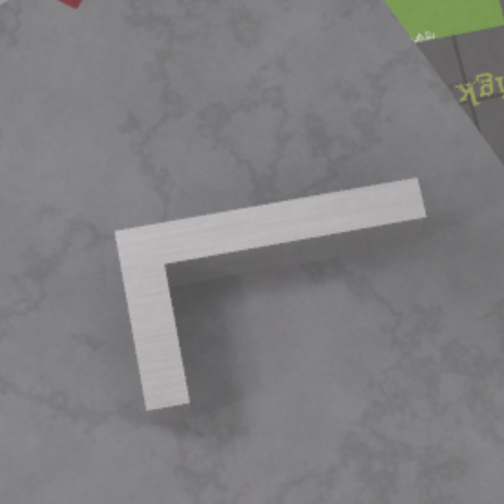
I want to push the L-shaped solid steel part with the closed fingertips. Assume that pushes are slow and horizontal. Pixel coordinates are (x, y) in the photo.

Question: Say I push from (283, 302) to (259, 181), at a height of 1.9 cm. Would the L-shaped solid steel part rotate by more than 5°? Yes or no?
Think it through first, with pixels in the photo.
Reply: In the photo, it goes mostly up.
The center of mass is at (234, 271).
The push's line passes right of the center of mass.
Pushing up, right of the center of mass, turns it counterclockwise.
Answer: Yes
